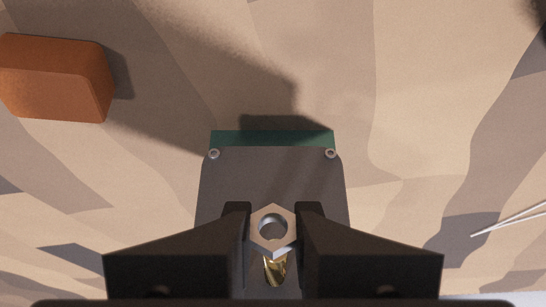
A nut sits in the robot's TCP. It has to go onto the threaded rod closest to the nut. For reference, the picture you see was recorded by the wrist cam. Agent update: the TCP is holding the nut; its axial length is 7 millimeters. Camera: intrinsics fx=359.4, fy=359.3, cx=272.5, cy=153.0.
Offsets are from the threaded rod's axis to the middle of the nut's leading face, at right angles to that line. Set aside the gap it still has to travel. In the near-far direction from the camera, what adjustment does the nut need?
Move it nearer the camera.

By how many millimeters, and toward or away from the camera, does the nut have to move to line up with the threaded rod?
2.1 mm toward the camera.

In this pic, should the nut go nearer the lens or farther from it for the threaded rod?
Nearer

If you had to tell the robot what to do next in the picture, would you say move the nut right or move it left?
I'd say move it right.

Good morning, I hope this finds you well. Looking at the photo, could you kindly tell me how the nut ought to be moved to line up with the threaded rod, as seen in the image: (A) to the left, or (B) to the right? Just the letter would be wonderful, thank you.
B

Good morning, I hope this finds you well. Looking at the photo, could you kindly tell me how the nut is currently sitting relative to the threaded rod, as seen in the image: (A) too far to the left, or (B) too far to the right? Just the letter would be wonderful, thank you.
A
